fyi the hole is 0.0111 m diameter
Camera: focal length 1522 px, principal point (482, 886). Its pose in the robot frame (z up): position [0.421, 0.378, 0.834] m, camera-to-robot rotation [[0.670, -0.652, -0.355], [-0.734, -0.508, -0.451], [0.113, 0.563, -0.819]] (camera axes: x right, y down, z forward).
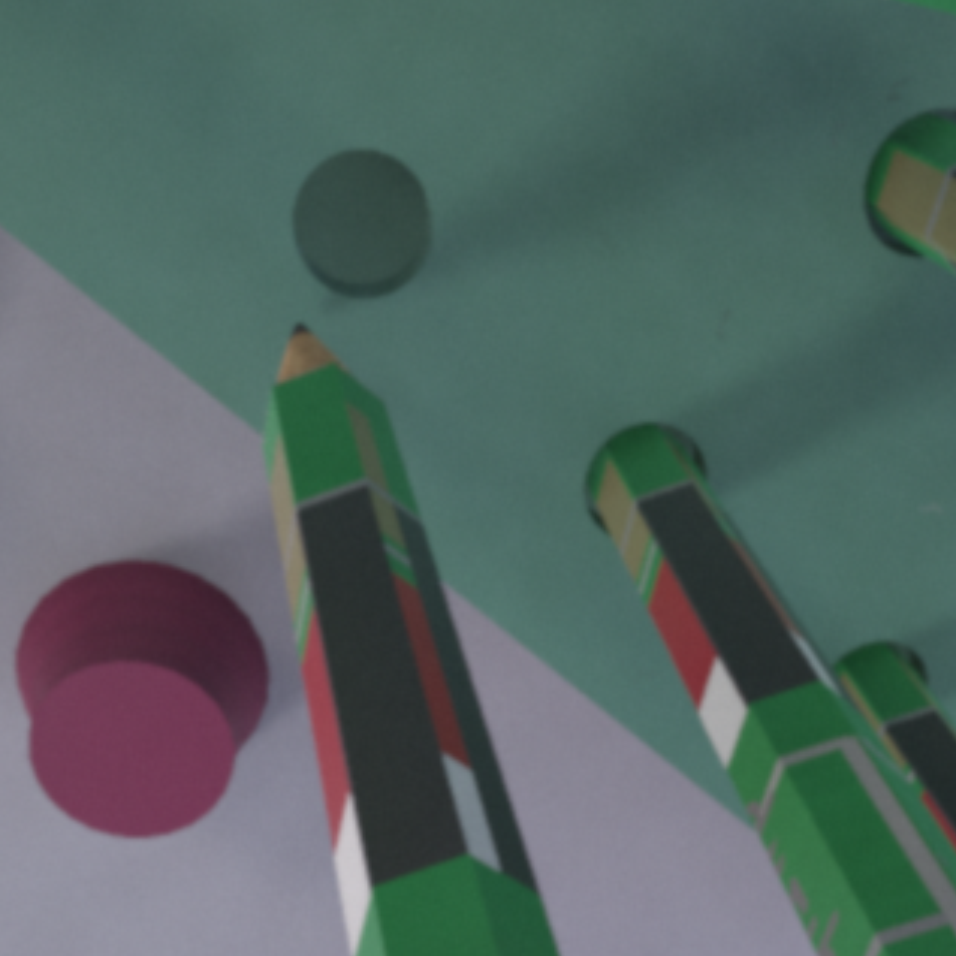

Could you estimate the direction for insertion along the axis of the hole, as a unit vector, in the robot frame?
[0.00, 0.00, -1.00]
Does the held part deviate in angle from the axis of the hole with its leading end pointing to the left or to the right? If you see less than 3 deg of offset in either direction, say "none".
left
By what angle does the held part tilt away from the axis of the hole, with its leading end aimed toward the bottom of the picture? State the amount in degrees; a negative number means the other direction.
-8
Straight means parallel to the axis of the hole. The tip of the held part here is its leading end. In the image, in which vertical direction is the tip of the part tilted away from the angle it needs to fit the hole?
Up
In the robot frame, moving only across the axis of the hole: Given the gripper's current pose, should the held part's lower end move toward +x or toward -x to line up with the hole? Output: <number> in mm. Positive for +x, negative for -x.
9
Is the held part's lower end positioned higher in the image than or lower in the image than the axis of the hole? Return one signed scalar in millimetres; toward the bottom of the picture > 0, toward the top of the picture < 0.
7
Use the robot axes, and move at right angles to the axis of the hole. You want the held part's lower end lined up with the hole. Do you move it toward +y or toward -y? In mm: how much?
+y, 1 mm
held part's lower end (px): (299, 328)
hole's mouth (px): (363, 225)
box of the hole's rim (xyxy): [292, 148, 433, 299]
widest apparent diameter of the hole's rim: 151 px
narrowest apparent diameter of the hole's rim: 140 px
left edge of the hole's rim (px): (292, 227)
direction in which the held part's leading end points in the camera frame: [-0.18, -0.66, 0.73]
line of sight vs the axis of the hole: 11 deg
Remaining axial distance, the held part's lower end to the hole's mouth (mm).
Can't tell exactly from nearly end-on: probably 0 to 14 mm. A look from the side would settle it.
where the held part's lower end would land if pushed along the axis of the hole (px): (299, 322)
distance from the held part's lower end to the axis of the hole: 9 mm
